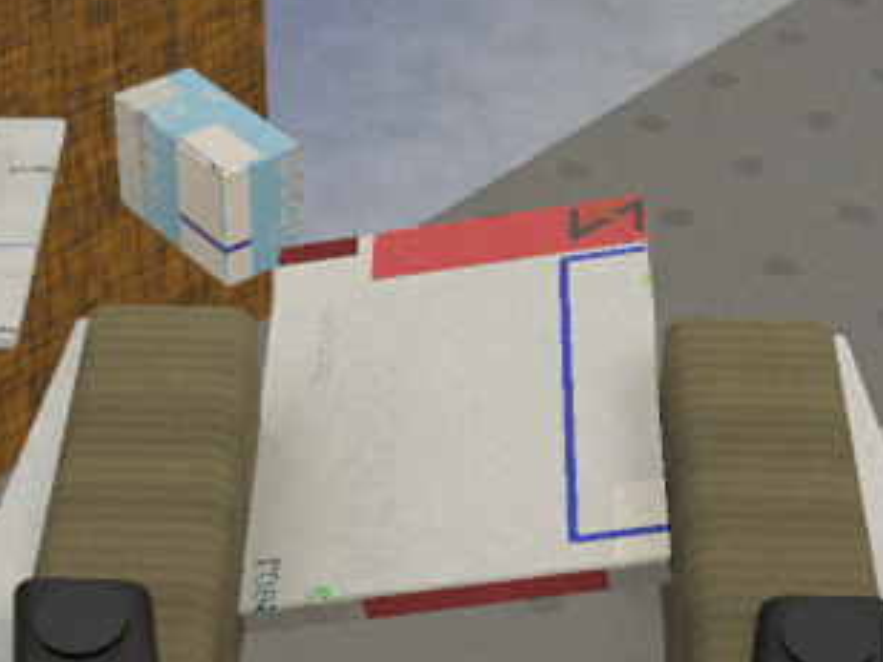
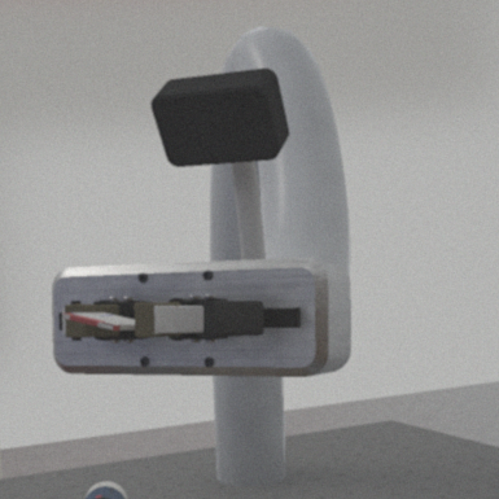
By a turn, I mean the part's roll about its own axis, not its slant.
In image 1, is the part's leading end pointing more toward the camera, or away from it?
away
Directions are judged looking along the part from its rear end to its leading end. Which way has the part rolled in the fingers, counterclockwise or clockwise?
counterclockwise
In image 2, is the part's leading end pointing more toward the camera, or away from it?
toward
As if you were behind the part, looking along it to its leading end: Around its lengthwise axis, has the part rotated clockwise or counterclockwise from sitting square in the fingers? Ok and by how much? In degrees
12° counterclockwise
